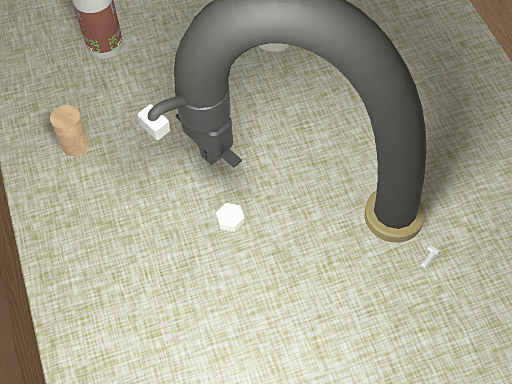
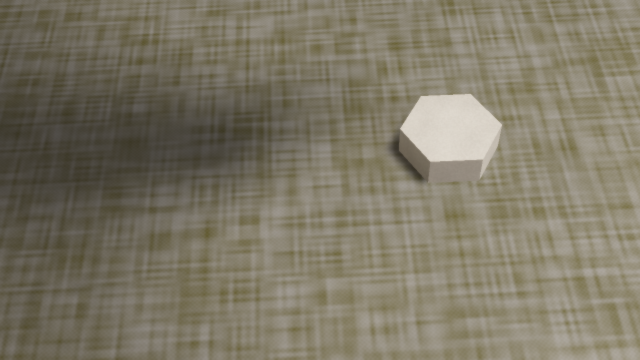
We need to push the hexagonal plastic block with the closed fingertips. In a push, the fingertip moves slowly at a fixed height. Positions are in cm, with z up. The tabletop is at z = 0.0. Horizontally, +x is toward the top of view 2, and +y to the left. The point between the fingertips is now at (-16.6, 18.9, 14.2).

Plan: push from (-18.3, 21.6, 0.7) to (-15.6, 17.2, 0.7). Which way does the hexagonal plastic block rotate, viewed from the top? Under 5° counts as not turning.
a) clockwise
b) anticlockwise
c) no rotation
c
